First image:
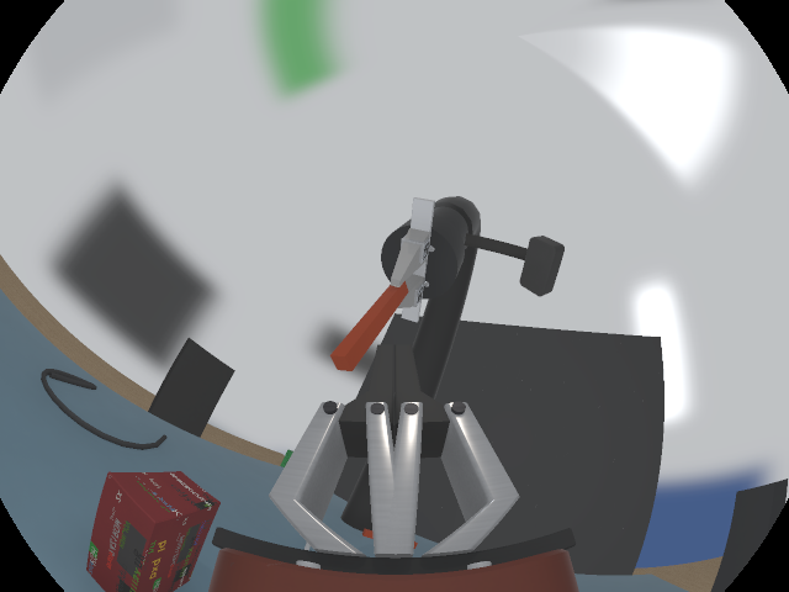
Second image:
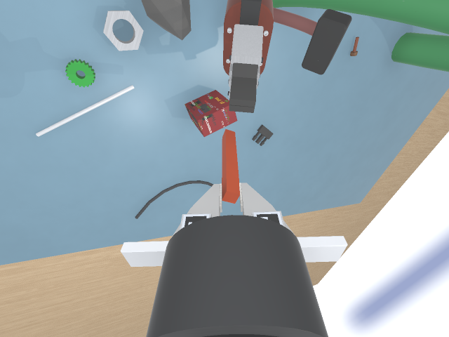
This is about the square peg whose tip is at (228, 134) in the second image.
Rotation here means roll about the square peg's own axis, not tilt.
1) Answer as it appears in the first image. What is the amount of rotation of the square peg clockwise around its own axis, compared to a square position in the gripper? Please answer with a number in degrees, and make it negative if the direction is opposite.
-22
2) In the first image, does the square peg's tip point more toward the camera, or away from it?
Toward
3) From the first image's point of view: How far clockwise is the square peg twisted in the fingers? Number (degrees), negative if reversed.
-22
